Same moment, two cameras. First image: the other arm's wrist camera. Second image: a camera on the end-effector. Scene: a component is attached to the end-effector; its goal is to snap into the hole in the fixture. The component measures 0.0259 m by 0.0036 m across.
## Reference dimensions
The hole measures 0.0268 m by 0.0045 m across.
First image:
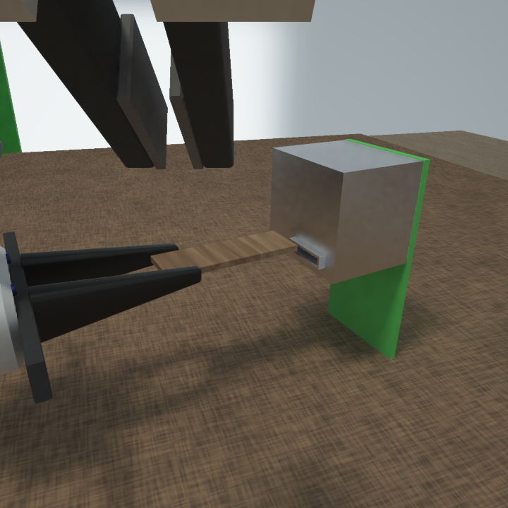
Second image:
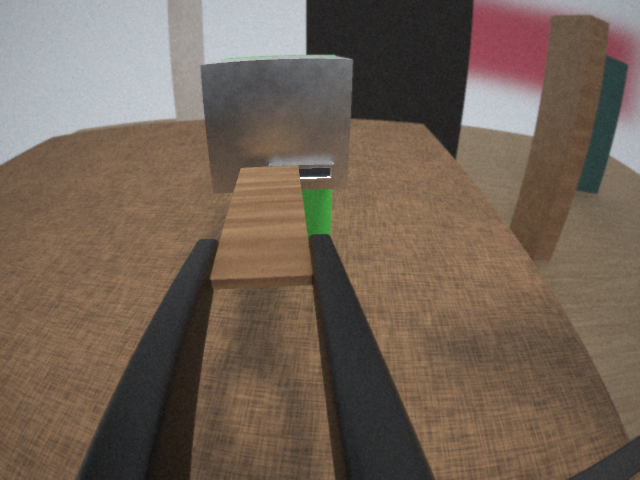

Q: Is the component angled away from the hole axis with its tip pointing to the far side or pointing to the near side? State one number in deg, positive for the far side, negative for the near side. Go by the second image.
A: 0.0
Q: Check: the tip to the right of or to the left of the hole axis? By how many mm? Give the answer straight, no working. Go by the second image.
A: 14.6 mm left
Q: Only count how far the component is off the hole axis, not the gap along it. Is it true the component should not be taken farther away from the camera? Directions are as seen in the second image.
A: No
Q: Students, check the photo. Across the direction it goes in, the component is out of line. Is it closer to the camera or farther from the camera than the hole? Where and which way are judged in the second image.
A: Closer
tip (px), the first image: (285,240)
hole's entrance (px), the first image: (302,253)
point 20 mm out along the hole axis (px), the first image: (273,260)
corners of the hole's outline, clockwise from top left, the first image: (289,241), (317,258), (316,266), (289,248)
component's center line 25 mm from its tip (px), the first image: (248,248)
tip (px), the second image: (269,169)
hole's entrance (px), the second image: (301,173)
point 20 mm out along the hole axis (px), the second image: (304,190)
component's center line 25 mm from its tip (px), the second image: (267,192)
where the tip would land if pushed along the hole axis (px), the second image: (269,167)
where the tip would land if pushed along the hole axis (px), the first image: (288,239)
